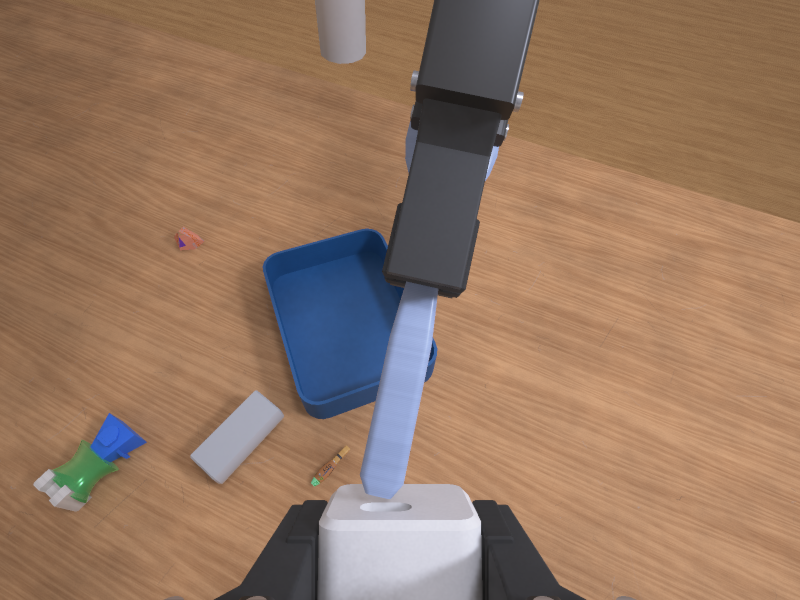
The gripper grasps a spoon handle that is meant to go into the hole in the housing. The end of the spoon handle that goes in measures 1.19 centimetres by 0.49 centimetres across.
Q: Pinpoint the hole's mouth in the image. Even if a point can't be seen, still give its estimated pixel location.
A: x=385, y=506
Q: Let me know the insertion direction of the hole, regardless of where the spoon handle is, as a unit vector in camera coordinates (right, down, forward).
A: [0.00, 0.99, -0.12]
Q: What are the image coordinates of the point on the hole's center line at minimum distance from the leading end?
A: x=385, y=495
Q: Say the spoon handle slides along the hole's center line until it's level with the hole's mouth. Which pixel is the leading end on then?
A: x=378, y=506
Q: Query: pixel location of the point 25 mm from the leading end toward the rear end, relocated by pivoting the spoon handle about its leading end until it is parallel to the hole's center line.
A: x=378, y=398
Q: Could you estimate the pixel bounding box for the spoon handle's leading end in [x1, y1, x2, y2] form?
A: [365, 491, 391, 498]
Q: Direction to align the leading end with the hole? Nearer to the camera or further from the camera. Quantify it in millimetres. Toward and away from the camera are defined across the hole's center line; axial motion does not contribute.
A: 0.2 mm nearer
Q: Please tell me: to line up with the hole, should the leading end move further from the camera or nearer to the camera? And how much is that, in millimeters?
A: 0.2 mm nearer
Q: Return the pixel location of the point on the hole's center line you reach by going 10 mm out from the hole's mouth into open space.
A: x=386, y=467
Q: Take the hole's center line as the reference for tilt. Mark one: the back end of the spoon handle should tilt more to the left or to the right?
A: left
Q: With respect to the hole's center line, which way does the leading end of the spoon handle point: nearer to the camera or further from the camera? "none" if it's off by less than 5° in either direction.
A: none
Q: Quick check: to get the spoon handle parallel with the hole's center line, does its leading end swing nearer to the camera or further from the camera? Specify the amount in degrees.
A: 1.2° further
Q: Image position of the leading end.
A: x=378, y=495
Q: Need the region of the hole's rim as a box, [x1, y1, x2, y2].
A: [360, 502, 411, 511]
